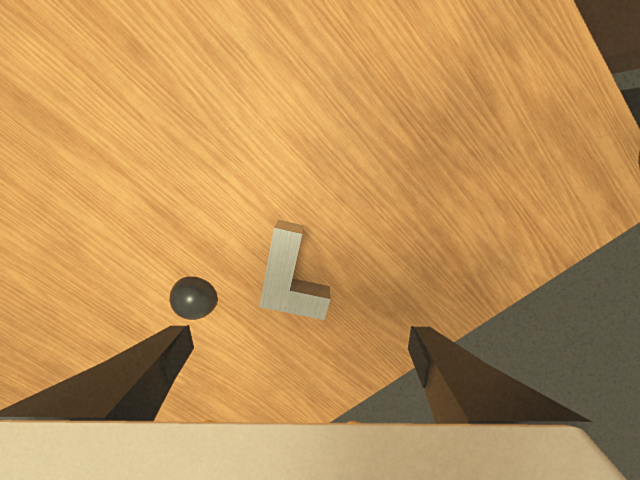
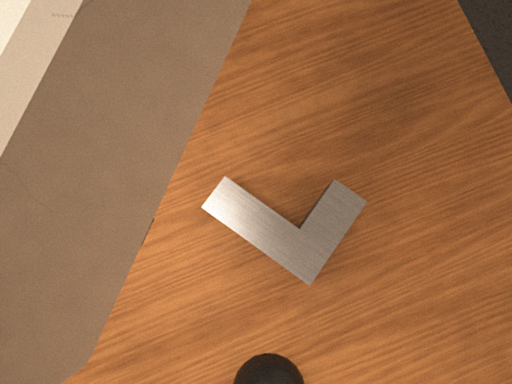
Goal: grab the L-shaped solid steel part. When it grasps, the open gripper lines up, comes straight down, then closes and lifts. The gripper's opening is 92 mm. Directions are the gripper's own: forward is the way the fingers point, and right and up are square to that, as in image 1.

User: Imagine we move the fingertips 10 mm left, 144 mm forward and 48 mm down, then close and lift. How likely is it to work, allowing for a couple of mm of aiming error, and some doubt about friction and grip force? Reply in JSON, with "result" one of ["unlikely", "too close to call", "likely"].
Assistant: {"result": "likely"}

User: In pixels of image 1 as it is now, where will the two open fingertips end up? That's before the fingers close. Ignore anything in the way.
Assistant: [256, 273] and [349, 273]

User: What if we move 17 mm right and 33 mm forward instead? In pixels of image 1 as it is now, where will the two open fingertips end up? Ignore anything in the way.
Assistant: [251, 293] and [423, 294]

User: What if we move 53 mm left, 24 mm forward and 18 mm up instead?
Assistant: [99, 271] and [287, 271]

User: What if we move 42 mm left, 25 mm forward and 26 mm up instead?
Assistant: [118, 256] and [311, 256]

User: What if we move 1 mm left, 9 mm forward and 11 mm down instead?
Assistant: [201, 341] and [397, 342]

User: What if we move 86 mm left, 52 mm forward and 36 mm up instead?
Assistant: [69, 220] and [233, 220]

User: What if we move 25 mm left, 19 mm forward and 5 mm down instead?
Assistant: [161, 318] and [345, 318]

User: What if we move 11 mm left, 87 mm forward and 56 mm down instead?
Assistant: [240, 317] and [355, 317]
